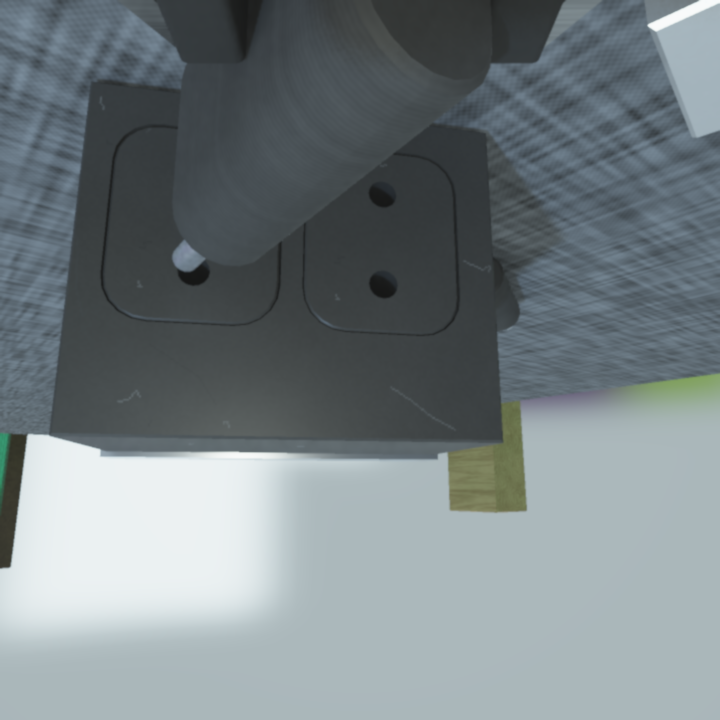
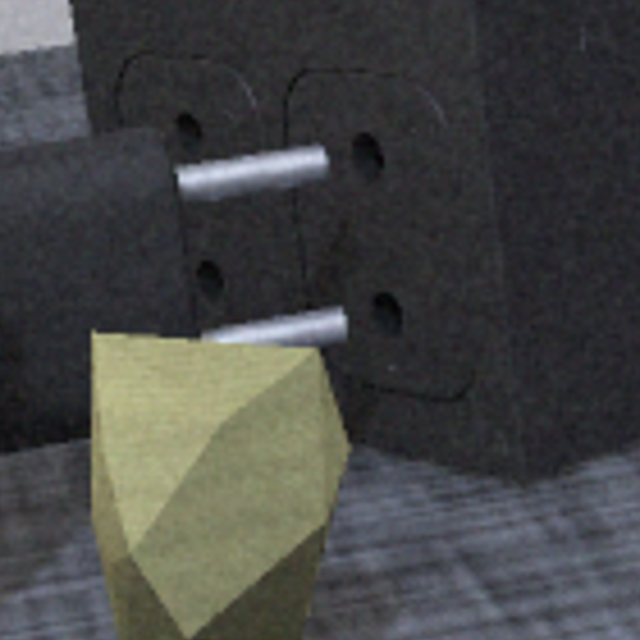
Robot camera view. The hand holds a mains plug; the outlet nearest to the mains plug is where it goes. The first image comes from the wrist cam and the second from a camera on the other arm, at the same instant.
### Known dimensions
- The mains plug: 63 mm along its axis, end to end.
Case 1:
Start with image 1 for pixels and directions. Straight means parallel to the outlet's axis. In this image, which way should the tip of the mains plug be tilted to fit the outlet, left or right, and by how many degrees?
Right, 21.3 degrees
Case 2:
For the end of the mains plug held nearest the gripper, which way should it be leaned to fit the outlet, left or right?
left
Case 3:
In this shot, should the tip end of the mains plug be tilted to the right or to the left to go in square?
It should be tilted to the right.
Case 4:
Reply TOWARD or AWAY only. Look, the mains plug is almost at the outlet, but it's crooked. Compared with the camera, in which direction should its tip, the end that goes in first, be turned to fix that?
TOWARD
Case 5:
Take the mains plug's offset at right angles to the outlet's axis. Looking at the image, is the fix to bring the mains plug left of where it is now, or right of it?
The fix is to bring it right.
